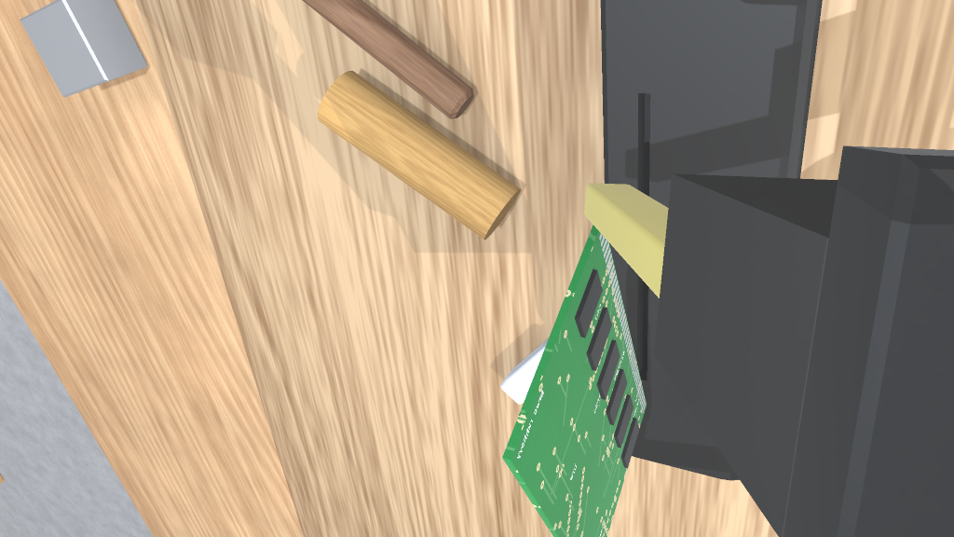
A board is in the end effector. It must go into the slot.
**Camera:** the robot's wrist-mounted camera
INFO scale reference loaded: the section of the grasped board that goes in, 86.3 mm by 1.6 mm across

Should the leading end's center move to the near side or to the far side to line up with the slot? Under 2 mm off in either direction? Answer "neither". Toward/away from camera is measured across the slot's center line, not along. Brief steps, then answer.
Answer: Leading end at [626, 326], slot at [643, 252]
Gap along the axis ≈ 22.7 mm
Pushed straight in, it lands at [649, 280]
Its miss has a component of 22.1 px to the far side
Scale that way ≈ 3.08 px/mm
Offset = 22.1 / 3.08 = 7.2 mm
Answer: near side

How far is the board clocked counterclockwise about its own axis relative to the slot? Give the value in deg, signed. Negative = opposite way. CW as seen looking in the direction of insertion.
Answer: 0

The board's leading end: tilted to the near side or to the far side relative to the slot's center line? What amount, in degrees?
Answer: 22° to the near side
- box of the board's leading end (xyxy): [597, 222, 646, 401]
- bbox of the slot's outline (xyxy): [637, 96, 650, 378]
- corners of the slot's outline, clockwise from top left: [638, 96], [650, 96], [647, 378], [637, 376]
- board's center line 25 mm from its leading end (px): [596, 415]
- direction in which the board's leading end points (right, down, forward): [0.38, -0.80, 0.48]
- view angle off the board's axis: 62°
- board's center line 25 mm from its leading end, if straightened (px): [594, 388]
